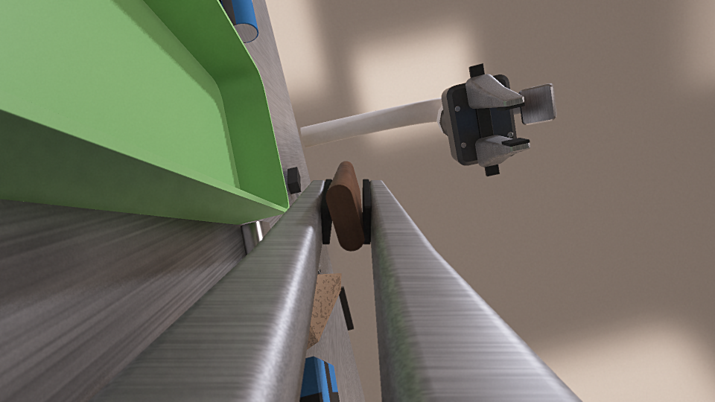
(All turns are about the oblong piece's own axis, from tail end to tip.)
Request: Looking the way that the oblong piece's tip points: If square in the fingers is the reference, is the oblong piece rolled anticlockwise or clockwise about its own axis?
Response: anticlockwise
